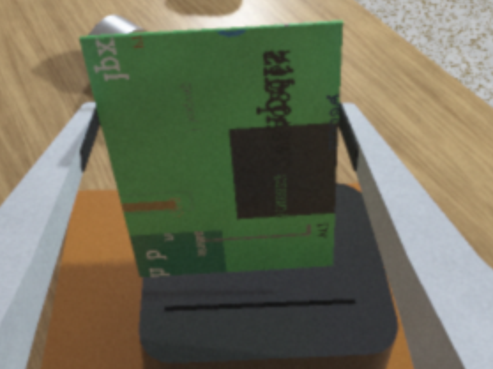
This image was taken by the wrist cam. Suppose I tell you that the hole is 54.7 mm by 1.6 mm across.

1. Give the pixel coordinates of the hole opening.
[260, 305]

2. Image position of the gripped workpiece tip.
[236, 270]

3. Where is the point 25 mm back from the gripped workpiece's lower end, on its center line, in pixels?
[230, 214]

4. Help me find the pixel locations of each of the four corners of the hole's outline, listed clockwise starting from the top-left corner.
[166, 306], [352, 298], [353, 304], [166, 311]

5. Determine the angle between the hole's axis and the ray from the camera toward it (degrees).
30 deg

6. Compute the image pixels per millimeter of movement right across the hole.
3.5

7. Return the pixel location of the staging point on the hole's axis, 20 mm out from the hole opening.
[264, 263]

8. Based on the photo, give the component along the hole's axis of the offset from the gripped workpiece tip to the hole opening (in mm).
10.5 mm

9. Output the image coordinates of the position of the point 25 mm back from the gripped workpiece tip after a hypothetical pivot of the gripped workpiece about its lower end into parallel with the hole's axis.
[238, 214]

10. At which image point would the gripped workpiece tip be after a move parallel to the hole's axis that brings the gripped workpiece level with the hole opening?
[235, 291]

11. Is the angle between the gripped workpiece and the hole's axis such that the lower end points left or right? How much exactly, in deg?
right, 5 deg

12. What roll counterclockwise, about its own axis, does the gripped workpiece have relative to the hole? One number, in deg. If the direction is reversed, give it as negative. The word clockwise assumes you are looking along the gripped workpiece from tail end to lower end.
-1

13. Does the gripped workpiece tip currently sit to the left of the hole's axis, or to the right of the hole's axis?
left

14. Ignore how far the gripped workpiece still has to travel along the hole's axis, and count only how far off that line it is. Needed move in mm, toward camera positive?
3.5 mm

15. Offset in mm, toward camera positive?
-3.5 mm

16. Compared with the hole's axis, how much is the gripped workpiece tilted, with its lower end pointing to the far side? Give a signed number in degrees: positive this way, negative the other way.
1

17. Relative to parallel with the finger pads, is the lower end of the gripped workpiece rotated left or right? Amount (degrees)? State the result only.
right, 5 deg

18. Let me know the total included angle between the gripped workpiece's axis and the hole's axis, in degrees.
5 deg
